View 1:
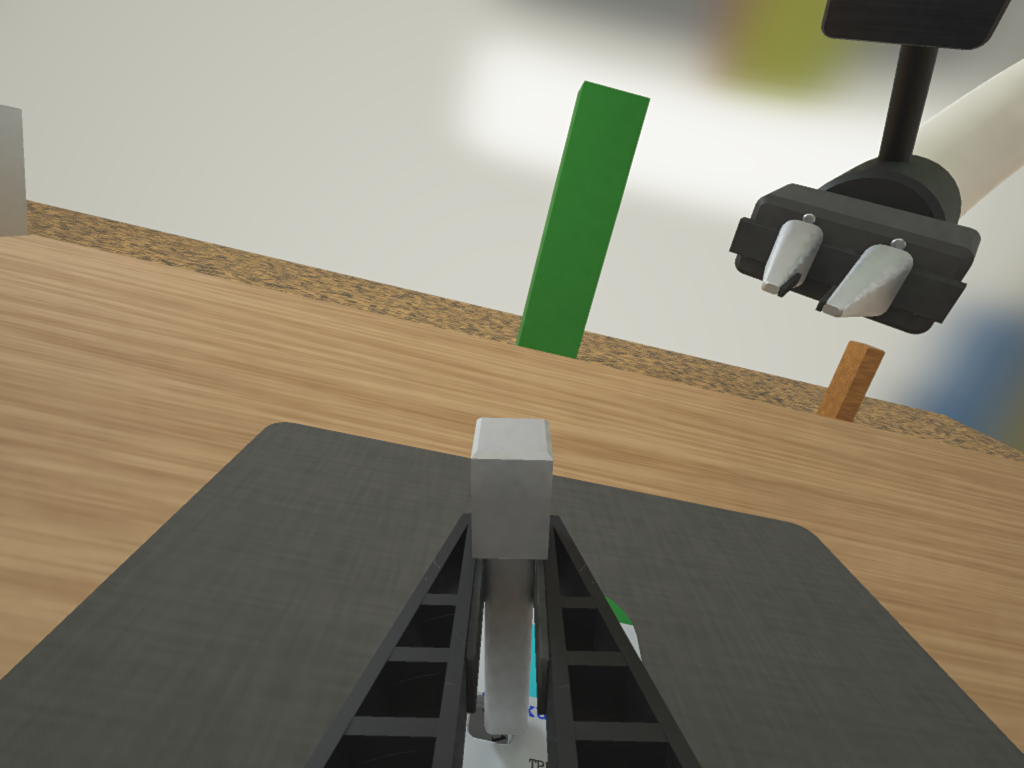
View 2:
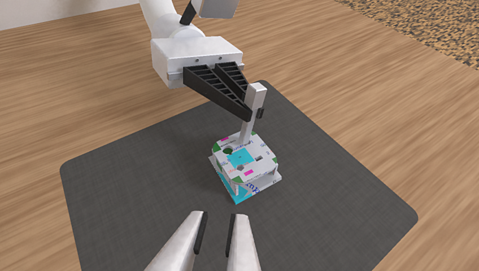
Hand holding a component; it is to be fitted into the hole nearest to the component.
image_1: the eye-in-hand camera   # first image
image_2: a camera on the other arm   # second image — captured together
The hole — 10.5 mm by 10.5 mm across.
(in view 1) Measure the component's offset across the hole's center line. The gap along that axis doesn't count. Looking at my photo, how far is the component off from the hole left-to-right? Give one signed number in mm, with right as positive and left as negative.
+3.0 mm

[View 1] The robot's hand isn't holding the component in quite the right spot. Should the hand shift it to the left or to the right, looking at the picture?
It should shift it to the left.

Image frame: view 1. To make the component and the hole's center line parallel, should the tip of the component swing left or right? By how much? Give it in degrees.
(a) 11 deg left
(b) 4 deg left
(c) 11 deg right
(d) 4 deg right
a

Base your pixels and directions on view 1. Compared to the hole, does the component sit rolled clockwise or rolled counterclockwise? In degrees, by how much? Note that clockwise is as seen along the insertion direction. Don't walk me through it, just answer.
3 deg counterclockwise

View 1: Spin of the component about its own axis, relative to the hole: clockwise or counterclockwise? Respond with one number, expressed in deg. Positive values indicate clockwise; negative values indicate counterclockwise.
-3

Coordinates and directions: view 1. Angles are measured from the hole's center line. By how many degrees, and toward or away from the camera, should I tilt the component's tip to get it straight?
4 degrees, toward the camera.

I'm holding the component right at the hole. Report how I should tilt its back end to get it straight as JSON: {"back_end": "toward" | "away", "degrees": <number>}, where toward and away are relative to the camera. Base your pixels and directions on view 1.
{"back_end": "away", "degrees": 4}
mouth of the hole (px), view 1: (491, 717)
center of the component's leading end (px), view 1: (506, 712)
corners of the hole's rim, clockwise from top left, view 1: (473, 692), (514, 701), (511, 744), (467, 735)
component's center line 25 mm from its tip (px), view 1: (508, 637)
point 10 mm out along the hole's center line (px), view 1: (500, 689)
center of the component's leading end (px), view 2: (243, 141)
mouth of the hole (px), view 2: (245, 141)
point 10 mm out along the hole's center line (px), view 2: (245, 136)
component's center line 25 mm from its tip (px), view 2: (247, 125)
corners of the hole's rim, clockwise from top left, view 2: (239, 140), (246, 137), (251, 142), (244, 146)
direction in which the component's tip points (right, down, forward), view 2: [-0.17, 0.73, 0.67]
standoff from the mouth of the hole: 0.0025 m
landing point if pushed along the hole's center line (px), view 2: (243, 142)
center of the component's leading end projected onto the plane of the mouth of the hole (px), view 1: (504, 719)

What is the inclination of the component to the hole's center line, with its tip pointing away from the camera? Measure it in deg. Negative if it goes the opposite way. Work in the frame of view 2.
-8

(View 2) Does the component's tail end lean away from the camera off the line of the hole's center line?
yes
